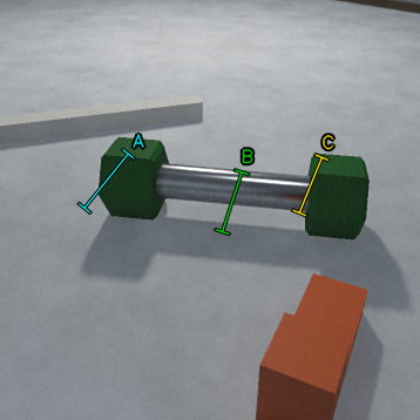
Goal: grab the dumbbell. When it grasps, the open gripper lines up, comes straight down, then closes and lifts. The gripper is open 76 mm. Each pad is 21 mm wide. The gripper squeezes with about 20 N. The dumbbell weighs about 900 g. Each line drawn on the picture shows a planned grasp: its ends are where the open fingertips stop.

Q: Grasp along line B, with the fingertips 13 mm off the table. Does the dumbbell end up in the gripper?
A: Yes.
